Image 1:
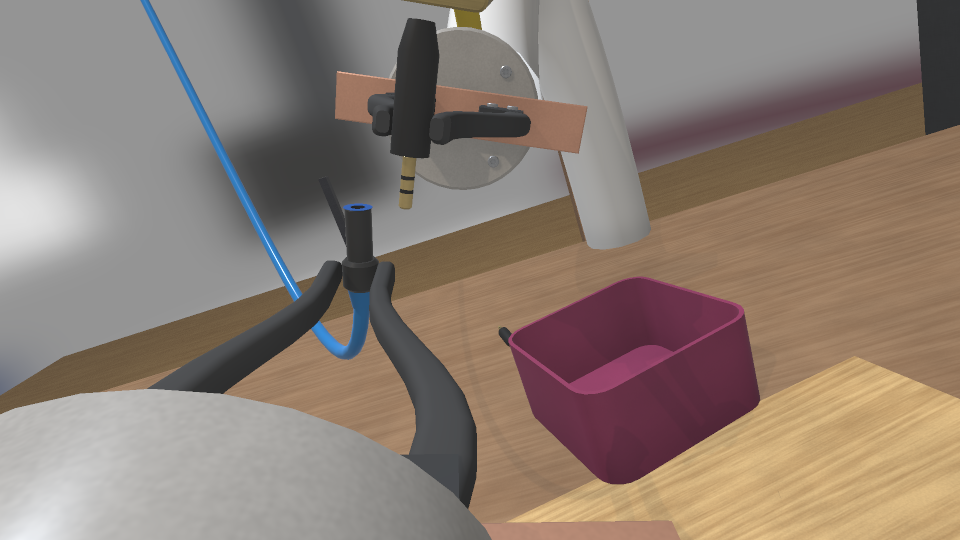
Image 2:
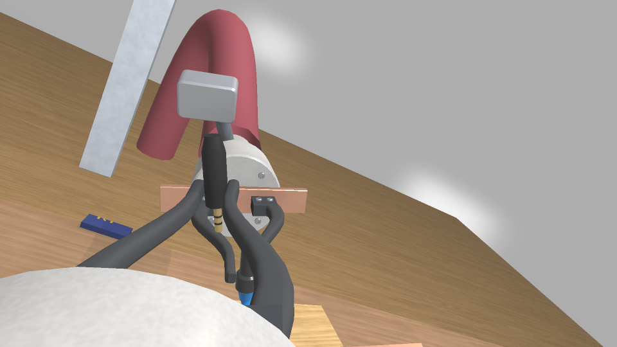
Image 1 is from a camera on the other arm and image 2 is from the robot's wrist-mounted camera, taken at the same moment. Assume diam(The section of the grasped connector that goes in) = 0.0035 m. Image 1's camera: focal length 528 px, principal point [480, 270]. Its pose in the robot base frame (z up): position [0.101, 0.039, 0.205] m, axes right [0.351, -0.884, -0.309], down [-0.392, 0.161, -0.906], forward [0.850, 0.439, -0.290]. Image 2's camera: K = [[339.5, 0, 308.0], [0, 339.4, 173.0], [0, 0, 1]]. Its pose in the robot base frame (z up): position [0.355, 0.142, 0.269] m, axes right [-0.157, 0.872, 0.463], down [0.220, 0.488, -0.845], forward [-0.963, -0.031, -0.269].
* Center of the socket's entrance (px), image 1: [357, 207]
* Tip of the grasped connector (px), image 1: [405, 208]
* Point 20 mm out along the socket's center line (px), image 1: [354, 132]
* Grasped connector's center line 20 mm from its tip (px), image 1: [411, 130]
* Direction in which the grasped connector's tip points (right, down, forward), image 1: [-0.13, 0.94, 0.32]
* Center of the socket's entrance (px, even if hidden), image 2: [249, 243]
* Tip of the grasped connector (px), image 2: [218, 231]
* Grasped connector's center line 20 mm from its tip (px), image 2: [216, 191]
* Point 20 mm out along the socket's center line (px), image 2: [253, 202]
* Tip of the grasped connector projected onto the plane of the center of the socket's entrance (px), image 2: [218, 235]
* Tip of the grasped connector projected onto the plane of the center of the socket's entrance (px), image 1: [405, 215]
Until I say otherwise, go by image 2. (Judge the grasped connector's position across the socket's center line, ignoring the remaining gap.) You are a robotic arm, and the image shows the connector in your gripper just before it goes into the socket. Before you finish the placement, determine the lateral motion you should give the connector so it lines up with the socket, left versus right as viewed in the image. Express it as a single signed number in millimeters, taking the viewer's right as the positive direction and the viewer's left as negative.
+14 mm
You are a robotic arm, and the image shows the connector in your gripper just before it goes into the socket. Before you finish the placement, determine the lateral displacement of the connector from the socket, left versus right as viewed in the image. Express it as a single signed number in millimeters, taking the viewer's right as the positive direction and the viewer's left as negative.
-14 mm
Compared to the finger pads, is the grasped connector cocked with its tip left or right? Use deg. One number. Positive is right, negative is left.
0
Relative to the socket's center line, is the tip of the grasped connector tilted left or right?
Right
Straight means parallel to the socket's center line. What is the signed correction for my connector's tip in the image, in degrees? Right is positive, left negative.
-5°
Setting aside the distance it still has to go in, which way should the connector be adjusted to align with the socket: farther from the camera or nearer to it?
Nearer
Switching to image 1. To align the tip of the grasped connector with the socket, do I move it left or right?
Left
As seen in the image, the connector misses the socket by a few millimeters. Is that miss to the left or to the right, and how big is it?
To the right, 12 mm
